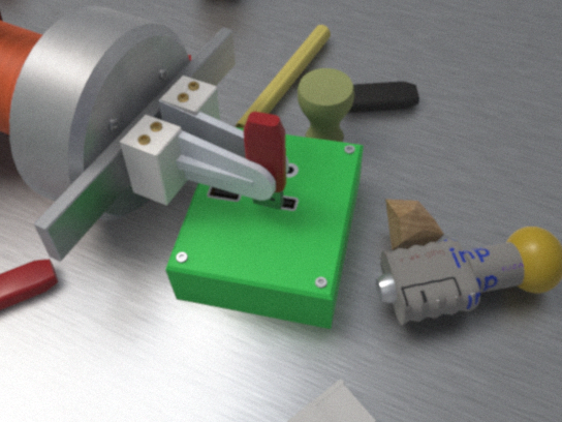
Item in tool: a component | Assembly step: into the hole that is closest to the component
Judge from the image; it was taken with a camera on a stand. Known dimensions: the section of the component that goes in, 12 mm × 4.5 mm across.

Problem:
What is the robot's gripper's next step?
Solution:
Tilt the component's tail end 3.5° closer to the camera, pivoting on its tip. Roll it 5.1° counterclockwise, as seen from its tail end. Move the component 4.9 mm right and 2.8 mm farther from the camera. Then push it straight in.
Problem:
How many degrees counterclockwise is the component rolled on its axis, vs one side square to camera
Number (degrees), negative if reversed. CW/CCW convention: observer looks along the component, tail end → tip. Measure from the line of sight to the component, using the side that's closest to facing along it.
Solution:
-21.2
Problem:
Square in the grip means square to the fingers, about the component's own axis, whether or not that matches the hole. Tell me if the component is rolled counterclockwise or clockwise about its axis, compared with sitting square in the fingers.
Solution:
Counterclockwise
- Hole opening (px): [280, 202]
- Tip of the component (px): [268, 202]
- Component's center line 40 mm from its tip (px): [264, 131]
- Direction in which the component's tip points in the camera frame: [0.03, 0.63, 0.78]
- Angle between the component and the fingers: 89.2°
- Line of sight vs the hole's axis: 36.7°
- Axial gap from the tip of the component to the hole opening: 3.7 mm
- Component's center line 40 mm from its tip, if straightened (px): [262, 136]
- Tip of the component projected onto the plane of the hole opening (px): [268, 208]
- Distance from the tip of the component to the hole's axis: 5.7 mm
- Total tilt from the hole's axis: 3.7°
